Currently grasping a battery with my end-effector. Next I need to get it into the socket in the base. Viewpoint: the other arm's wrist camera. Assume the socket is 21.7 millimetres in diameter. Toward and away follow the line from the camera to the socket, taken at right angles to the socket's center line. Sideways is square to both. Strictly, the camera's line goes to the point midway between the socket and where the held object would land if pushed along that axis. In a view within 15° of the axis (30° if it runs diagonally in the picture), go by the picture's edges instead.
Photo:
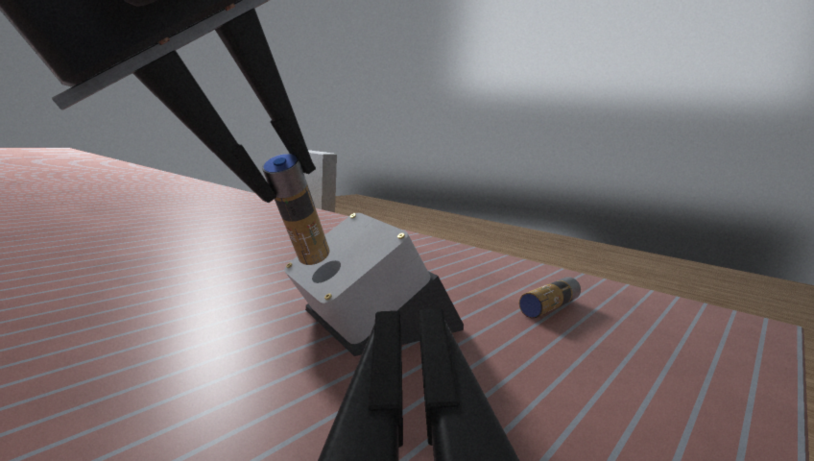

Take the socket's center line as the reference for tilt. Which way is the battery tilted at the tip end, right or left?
Left

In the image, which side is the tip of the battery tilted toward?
Left

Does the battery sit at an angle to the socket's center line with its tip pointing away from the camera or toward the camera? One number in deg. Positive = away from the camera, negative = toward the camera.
14

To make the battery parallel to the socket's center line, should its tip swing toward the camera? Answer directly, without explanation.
Yes

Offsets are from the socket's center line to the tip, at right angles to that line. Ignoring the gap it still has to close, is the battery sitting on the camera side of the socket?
No

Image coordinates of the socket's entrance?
(326, 271)

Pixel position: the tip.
(314, 254)

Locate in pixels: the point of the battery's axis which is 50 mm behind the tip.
(291, 191)

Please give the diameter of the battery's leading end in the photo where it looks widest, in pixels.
33 px

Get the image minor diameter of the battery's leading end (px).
20 px

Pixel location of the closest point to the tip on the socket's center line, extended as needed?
(315, 255)

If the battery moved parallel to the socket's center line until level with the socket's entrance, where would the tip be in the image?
(324, 269)
